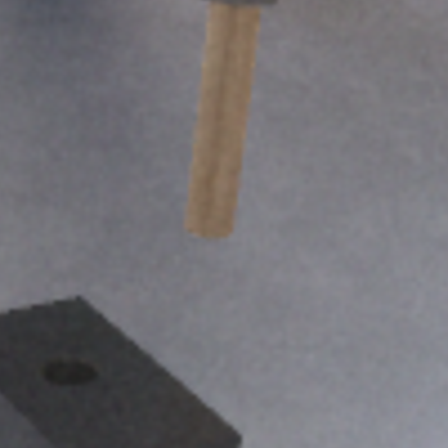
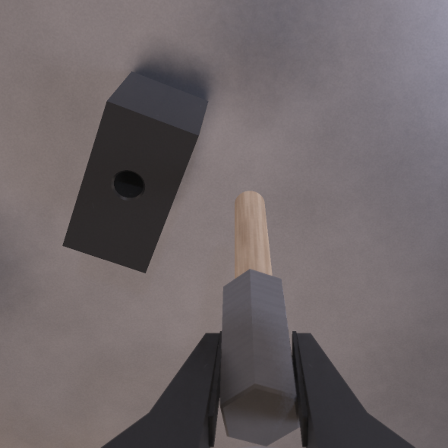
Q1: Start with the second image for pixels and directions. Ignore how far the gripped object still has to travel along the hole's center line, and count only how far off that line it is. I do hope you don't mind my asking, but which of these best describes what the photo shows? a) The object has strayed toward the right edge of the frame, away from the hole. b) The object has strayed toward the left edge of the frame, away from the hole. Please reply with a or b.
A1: a
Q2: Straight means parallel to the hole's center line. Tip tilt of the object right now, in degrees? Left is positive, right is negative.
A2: +2°
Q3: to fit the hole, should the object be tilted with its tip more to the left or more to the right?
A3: right
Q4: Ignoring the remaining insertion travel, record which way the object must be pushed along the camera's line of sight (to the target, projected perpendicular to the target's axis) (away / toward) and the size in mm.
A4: Away, 11.4 mm
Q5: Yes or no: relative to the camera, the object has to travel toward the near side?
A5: No
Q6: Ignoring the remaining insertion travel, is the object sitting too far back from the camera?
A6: No.
